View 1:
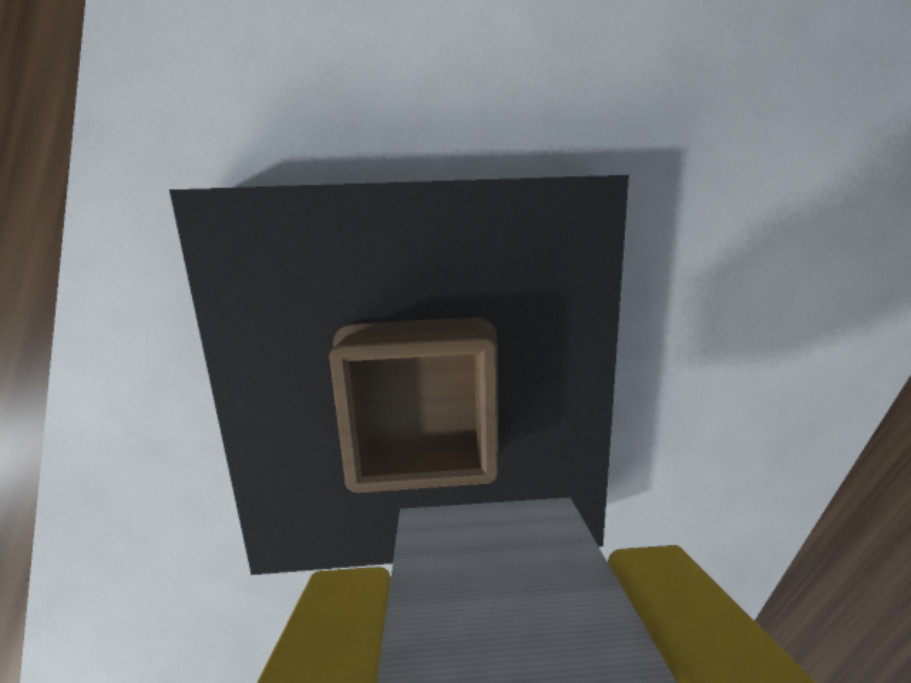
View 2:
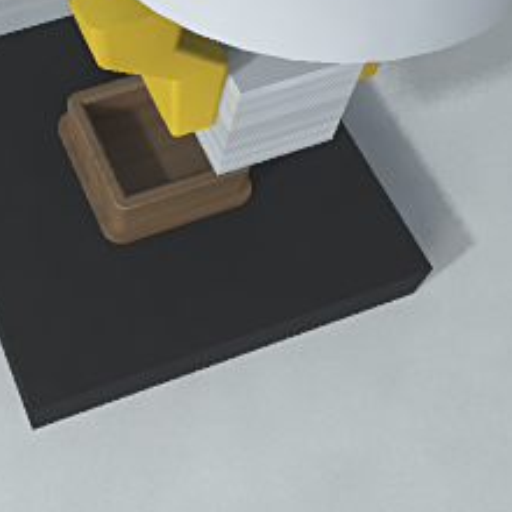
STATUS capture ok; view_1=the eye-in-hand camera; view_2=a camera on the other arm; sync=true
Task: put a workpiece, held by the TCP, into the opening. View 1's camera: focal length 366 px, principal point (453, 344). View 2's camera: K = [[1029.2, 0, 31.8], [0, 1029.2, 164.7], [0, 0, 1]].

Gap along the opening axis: 23.8 mm
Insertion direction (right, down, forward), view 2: [0.00, 0.51, 0.86]
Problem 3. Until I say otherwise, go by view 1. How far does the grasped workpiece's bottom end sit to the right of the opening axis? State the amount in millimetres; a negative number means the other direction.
10.4
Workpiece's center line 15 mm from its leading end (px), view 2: (259, 66)
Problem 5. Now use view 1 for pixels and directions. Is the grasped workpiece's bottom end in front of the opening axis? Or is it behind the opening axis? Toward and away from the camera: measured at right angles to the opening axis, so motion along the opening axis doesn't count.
Behind
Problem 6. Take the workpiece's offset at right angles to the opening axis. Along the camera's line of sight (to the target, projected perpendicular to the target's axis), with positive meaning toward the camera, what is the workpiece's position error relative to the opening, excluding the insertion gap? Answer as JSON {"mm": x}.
{"mm": -15.3}
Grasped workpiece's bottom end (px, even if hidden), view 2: (246, 110)
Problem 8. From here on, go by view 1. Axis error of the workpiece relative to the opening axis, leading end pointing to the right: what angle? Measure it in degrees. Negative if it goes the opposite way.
0.2
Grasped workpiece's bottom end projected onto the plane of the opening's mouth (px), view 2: (227, 169)
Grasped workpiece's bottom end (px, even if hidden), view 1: (486, 569)
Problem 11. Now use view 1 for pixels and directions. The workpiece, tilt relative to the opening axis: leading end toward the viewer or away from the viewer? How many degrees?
Away, 0.9 deg
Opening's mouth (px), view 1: (418, 419)
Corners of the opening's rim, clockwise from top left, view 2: (84, 102), (186, 70), (234, 159), (127, 194)
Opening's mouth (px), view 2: (158, 130)
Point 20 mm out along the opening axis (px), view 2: (167, 79)
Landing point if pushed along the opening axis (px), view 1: (470, 479)
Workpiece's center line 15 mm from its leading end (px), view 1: (504, 673)
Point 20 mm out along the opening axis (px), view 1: (413, 475)
